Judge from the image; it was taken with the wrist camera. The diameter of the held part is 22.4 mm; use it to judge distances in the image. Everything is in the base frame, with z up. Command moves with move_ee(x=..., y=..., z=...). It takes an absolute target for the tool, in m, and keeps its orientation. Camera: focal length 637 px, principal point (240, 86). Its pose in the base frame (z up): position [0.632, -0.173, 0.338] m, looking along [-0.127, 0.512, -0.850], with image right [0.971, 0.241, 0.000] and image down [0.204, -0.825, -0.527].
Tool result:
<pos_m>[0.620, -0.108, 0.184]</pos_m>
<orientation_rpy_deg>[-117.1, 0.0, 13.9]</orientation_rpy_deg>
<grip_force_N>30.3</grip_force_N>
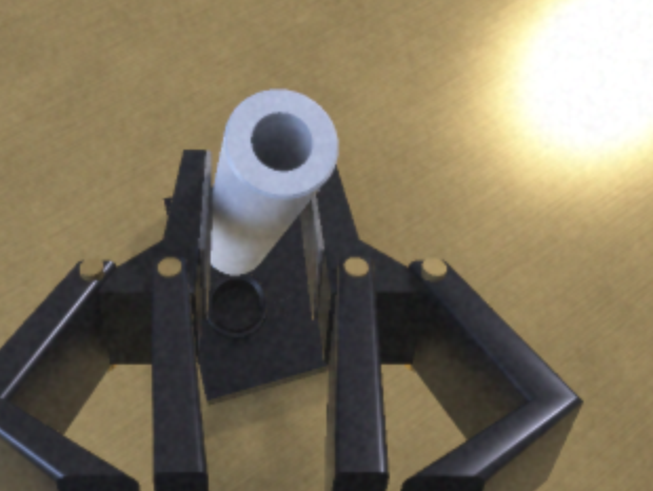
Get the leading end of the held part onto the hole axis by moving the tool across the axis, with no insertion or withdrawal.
move_ee(x=0.620, y=-0.108, z=0.184)

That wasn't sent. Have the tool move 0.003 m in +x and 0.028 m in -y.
move_ee(x=0.623, y=-0.136, z=0.184)
